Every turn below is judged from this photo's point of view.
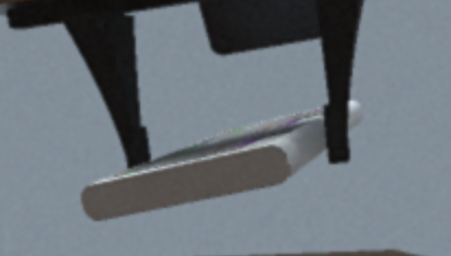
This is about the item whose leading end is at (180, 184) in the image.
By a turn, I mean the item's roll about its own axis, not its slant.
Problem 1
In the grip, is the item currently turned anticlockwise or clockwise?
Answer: anticlockwise
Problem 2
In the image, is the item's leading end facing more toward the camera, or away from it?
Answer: toward
